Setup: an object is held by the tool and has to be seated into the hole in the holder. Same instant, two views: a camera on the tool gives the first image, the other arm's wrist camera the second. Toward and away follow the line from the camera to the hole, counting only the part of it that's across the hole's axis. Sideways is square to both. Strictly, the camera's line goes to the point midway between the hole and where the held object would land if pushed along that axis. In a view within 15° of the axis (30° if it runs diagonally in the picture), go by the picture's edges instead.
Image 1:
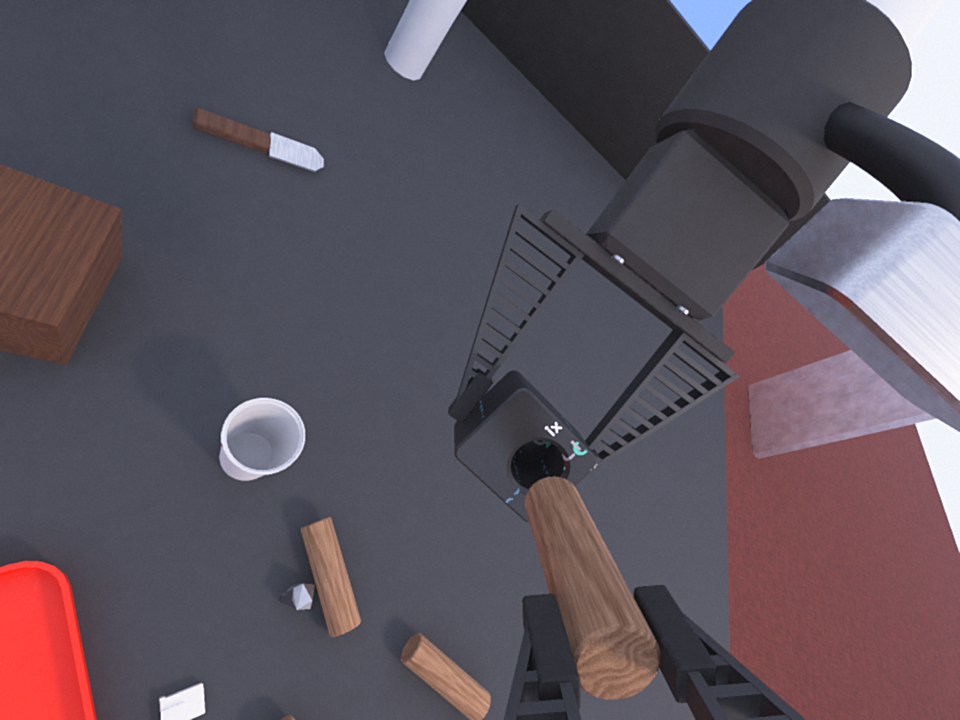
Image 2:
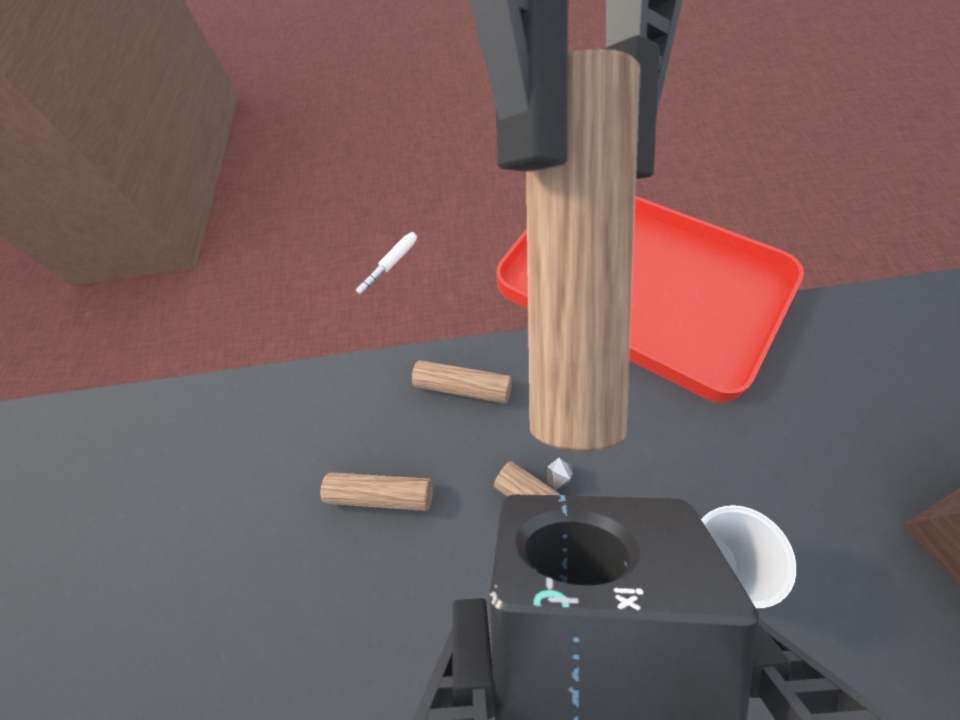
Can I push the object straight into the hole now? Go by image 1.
Yes. It's lined up and straight, so slide it straight in.
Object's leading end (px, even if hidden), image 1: (551, 500)
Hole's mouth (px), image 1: (538, 467)
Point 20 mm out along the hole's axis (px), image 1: (548, 493)
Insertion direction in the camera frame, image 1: [-0.05, -0.22, 0.97]
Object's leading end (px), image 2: (577, 433)
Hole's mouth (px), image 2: (576, 542)
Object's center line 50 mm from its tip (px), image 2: (579, 169)
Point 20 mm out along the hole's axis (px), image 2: (576, 456)
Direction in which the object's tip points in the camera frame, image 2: [0.04, 0.97, 0.22]
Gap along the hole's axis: 25.0 mm
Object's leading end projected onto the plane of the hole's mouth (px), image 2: (576, 542)
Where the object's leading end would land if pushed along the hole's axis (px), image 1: (538, 467)
